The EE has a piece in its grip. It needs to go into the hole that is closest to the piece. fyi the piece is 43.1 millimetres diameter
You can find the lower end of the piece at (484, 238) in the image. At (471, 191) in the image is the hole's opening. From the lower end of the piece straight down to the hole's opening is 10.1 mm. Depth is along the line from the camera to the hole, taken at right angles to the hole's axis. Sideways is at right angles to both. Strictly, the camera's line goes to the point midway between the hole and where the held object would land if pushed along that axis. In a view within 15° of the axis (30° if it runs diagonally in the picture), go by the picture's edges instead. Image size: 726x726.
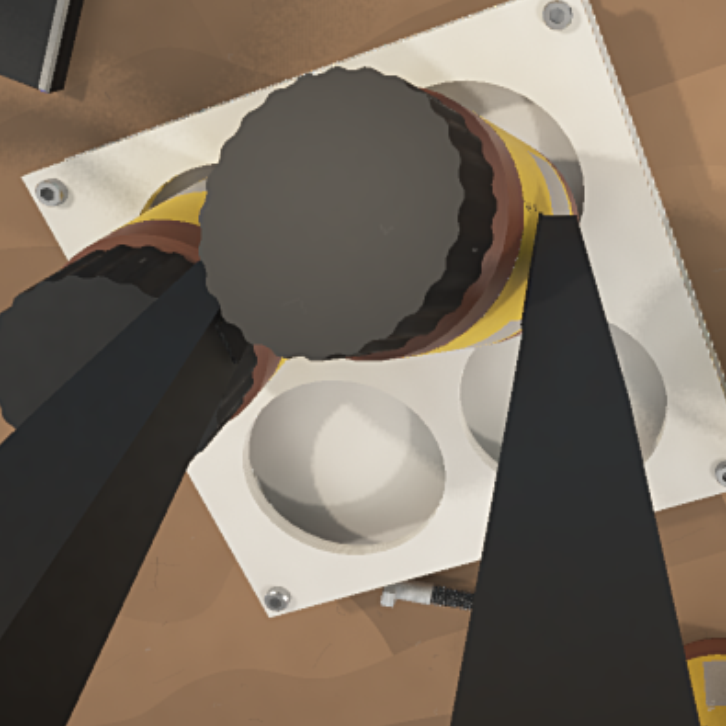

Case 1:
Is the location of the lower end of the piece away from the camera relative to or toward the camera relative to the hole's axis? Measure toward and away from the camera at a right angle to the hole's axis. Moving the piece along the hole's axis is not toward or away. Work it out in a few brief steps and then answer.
Leading end at (484, 238), hole at (471, 191)
Gap along the axis ≈ 10.1 mm
Pushed straight in, it lands at (494, 219)
Its miss has a component of 13.8 px away from the camera
Scale that way ≈ 4.15 px/mm
Offset = 13.8 / 4.15 = 3.3 mm
Final answer: away
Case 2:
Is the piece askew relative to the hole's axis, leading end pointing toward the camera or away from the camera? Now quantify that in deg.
away, 20°
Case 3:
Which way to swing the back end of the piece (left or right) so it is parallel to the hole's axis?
right
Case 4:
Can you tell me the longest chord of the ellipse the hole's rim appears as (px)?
228 px
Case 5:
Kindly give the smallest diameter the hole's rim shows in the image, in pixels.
209 px
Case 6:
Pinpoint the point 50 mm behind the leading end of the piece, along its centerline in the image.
(351, 210)
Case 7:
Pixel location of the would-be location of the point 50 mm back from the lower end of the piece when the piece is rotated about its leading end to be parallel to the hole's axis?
(409, 382)
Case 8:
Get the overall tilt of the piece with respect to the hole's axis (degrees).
31°
